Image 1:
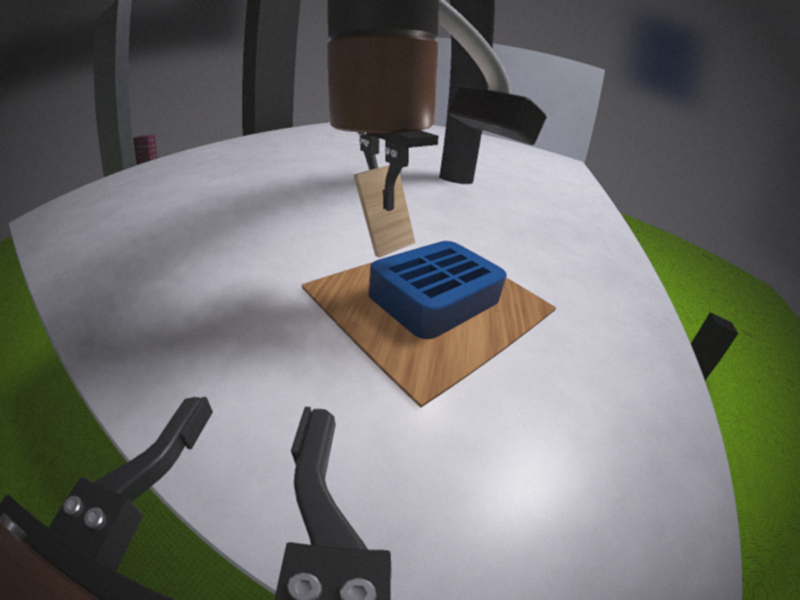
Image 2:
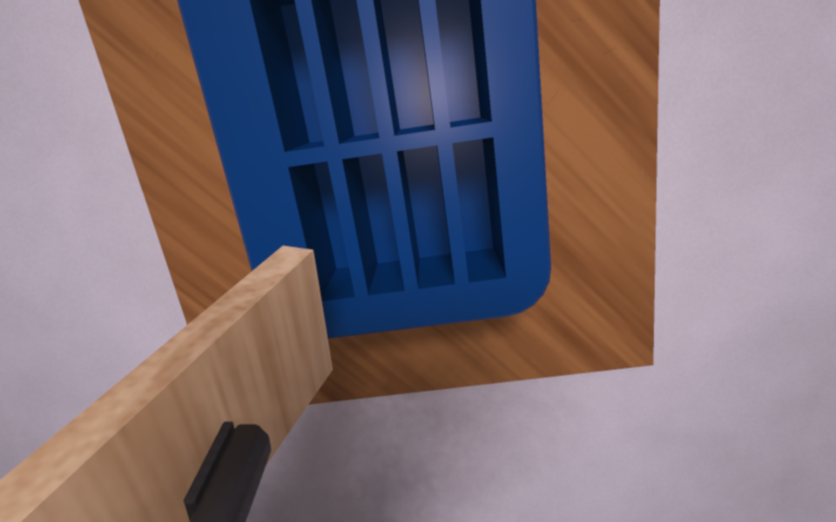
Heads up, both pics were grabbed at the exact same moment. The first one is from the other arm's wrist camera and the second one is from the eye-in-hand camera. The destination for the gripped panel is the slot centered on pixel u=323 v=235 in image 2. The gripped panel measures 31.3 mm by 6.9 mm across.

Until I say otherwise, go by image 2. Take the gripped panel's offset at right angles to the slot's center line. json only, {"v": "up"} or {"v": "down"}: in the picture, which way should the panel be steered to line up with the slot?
{"v": "up"}

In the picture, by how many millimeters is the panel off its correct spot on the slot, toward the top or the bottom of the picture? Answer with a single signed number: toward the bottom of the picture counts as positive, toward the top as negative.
+13 mm

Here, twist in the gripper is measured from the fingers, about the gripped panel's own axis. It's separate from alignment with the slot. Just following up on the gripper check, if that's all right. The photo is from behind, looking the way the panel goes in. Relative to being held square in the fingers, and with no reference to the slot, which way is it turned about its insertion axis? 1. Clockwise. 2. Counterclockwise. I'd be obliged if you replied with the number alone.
2

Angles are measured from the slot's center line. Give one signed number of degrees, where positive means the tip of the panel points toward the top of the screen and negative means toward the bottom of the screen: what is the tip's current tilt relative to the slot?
11

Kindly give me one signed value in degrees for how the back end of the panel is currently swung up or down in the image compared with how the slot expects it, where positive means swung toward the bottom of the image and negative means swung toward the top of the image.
+11°

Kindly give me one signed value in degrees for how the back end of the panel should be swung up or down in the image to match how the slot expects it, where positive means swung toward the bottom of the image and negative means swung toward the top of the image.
-11°

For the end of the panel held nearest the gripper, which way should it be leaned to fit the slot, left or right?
right

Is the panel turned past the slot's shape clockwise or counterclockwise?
clockwise

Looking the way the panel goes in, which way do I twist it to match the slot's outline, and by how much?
Counterclockwise, 8°
